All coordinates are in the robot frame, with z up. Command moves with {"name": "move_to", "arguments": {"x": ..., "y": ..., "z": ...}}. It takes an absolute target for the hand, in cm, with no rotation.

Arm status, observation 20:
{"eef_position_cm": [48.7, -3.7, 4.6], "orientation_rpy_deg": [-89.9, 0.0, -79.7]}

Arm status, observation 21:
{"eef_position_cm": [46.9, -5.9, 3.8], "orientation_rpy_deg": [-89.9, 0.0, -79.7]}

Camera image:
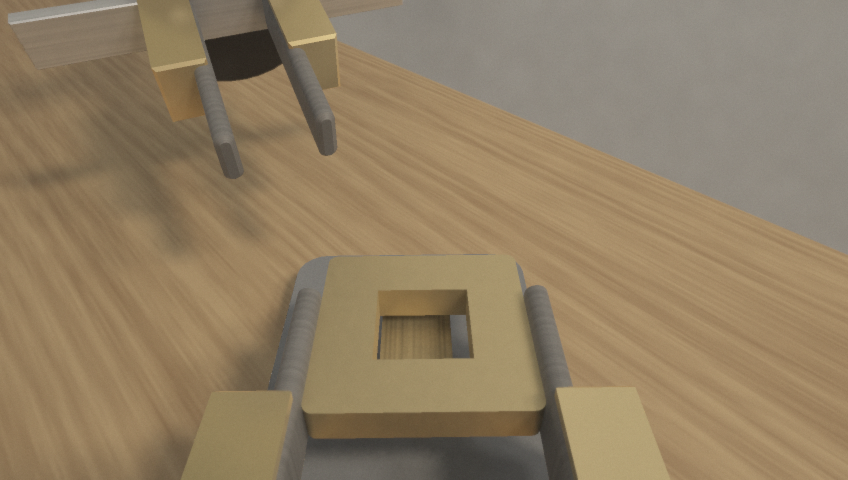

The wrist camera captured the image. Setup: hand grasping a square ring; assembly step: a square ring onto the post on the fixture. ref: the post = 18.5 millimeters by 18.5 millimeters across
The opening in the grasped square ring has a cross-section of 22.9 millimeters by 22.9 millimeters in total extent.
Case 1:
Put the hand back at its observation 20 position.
{"name": "move_to", "arguments": {"x": 48.7, "y": -3.7, "z": 4.6}}
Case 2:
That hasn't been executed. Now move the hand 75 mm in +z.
{"name": "move_to", "arguments": {"x": 46.9, "y": -5.9, "z": 11.3}}
